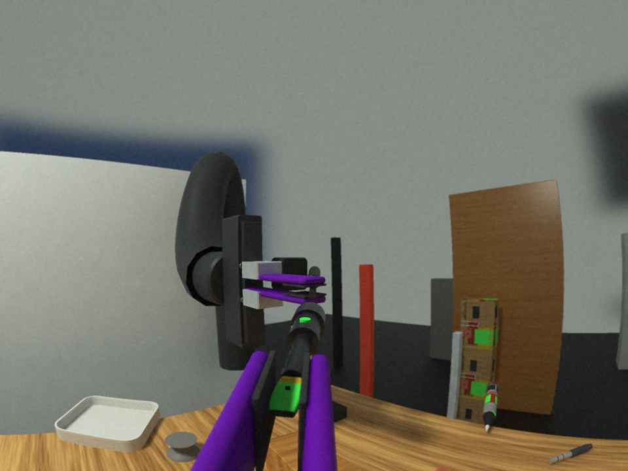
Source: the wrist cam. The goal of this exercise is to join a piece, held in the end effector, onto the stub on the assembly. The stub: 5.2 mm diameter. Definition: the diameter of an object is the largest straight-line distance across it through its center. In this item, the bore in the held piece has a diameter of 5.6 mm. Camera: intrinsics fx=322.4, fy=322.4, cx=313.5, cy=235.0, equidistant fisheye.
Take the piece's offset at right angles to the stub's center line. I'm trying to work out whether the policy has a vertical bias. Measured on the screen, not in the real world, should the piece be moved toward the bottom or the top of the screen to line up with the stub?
Bottom

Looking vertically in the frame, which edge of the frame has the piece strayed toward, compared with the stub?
The top edge

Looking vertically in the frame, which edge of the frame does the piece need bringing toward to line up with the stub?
The bottom edge

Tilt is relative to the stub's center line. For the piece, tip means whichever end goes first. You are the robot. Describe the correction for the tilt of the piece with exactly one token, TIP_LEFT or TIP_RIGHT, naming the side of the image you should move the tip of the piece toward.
TIP_LEFT

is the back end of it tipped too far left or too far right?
left

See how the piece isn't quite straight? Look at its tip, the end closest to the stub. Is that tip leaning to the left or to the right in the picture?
Right
